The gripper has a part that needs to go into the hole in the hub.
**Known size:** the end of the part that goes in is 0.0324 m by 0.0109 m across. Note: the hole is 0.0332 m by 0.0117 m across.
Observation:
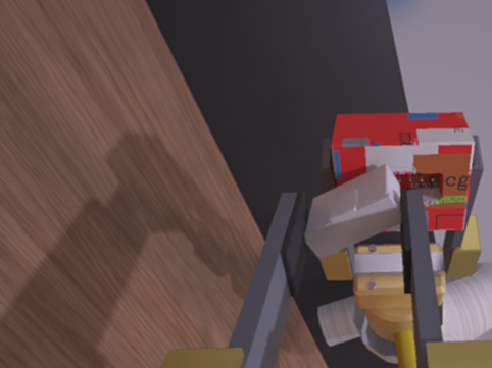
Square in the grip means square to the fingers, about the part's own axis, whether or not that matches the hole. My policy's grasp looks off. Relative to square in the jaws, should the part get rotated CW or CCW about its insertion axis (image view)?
CW
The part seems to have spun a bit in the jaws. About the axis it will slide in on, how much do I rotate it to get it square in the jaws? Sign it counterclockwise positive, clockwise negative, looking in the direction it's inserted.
-26.6°
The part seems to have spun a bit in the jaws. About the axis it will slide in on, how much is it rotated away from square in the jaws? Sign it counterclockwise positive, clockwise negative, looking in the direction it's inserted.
26.6°
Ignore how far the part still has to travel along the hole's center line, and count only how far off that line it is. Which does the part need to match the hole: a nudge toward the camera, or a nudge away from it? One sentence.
It needs a nudge toward the camera.
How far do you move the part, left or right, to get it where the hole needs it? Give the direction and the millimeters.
16.7 mm right
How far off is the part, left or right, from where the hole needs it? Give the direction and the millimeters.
16.7 mm left
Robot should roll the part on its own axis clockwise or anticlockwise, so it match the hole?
clockwise
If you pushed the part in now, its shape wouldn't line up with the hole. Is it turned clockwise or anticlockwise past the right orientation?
It's turned anticlockwise past it.
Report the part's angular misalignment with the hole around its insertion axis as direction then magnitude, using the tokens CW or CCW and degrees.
CCW 26.6
